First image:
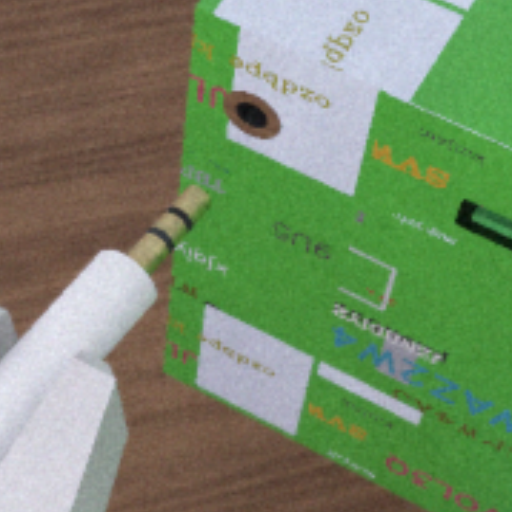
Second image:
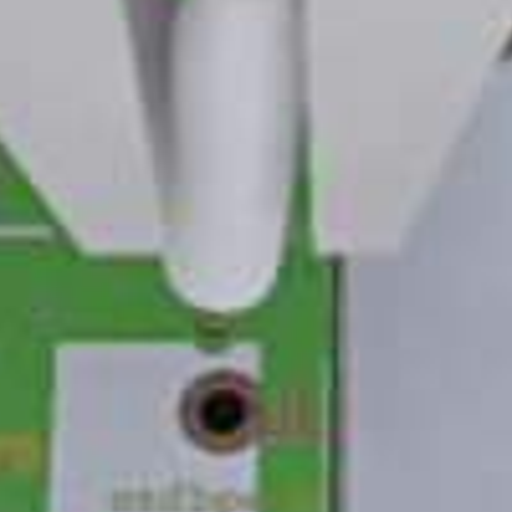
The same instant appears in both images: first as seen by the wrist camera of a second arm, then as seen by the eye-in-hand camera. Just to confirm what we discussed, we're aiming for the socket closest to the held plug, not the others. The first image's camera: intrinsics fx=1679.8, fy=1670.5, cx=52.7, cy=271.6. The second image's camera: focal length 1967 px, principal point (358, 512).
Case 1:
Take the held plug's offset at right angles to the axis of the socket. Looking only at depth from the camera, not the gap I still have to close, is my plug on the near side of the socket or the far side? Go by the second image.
It's on the far side.
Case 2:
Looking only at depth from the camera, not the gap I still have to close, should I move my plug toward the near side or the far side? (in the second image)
Toward the near side.
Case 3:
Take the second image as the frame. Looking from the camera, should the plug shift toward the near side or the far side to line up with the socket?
Near side
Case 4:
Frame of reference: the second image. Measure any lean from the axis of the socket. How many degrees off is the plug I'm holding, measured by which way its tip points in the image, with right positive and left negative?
-6°
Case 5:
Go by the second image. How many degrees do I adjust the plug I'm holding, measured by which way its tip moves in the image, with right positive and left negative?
6°
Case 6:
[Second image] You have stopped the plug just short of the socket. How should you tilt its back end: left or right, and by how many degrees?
Left, 6°
